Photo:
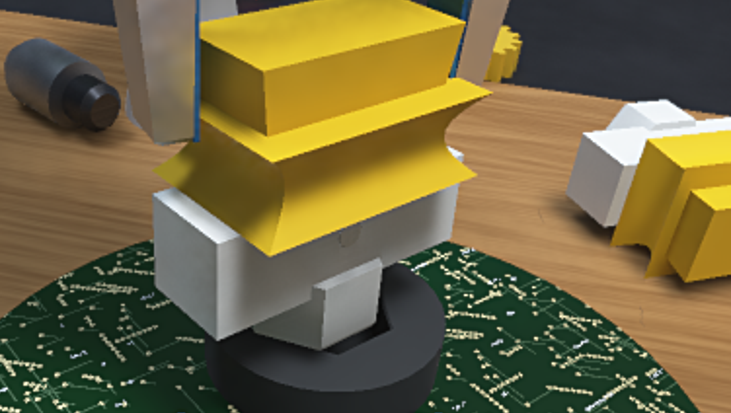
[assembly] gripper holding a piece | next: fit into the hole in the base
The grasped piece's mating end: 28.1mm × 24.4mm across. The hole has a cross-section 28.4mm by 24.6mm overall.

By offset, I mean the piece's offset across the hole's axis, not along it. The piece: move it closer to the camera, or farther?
Farther

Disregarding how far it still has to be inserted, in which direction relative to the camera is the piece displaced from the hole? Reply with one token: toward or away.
toward

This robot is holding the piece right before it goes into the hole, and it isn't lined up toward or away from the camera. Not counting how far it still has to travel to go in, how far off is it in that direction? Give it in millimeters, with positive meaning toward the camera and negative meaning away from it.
+4.8 mm

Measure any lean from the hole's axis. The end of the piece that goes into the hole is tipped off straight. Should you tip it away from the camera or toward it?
away

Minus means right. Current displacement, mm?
3.6 mm
